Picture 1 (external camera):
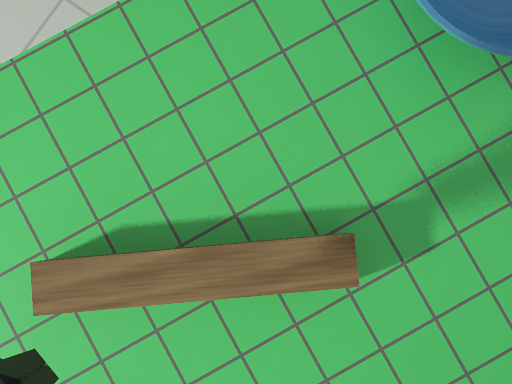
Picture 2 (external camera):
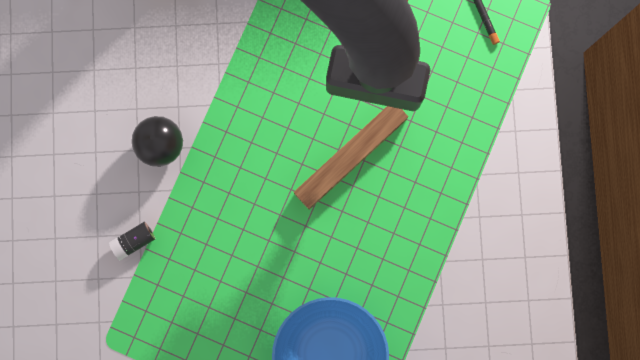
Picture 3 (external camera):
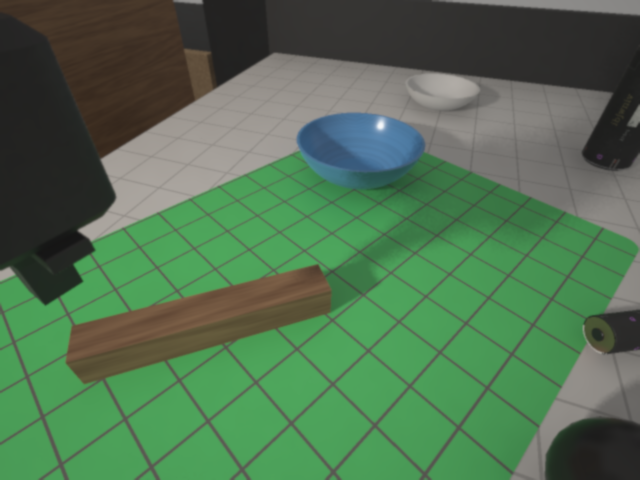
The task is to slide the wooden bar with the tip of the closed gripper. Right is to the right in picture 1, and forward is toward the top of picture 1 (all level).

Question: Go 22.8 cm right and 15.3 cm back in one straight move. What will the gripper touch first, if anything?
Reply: Nothing
